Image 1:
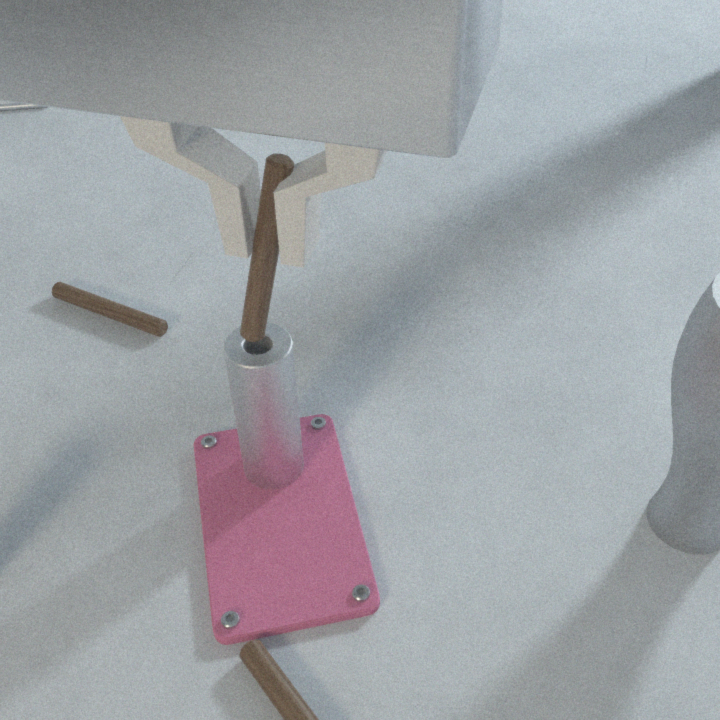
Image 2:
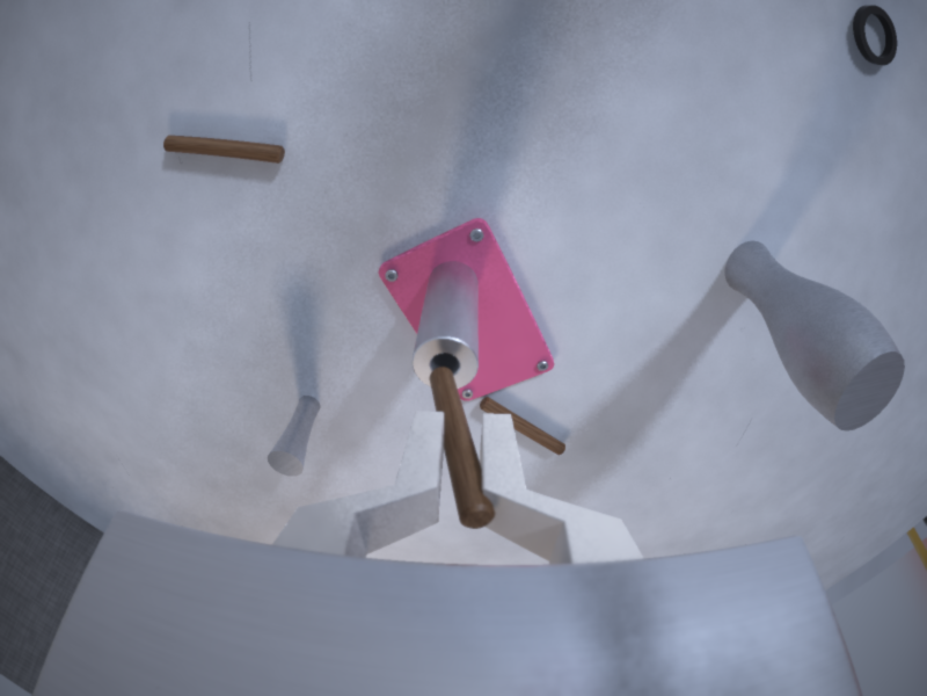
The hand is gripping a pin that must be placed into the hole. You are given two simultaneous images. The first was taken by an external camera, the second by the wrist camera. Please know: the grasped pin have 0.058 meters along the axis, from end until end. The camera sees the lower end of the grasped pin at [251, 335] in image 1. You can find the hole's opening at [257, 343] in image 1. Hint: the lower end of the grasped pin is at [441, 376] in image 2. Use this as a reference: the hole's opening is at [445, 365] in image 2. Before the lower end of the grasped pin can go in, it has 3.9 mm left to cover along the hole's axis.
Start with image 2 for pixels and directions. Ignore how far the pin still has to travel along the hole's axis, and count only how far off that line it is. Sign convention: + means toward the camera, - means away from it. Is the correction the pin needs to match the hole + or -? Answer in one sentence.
The correction is +.

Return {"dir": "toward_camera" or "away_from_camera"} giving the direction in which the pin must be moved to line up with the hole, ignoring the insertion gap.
{"dir": "toward_camera"}

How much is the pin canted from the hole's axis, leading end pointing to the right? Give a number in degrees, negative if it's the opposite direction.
-10

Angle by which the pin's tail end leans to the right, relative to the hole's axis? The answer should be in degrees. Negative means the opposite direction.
+10

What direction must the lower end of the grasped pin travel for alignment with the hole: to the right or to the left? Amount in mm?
0.9 mm right

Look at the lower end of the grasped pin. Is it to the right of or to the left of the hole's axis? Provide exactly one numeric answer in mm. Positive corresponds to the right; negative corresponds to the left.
-0.9

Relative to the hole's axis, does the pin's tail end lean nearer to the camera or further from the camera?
nearer

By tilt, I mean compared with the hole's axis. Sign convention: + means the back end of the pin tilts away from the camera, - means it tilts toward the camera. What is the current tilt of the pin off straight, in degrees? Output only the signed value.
-9

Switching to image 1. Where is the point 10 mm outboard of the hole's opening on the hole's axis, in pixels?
[254, 318]

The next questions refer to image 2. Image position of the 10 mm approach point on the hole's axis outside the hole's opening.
[443, 385]

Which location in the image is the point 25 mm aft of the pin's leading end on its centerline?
[453, 424]

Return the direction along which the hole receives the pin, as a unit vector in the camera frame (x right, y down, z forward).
[0.02, -0.57, 0.82]

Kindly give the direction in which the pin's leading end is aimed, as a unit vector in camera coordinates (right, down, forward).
[-0.17, -0.44, 0.88]

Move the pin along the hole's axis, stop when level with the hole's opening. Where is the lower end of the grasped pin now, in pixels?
[441, 368]

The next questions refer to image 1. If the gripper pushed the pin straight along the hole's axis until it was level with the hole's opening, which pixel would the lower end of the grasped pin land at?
[253, 345]
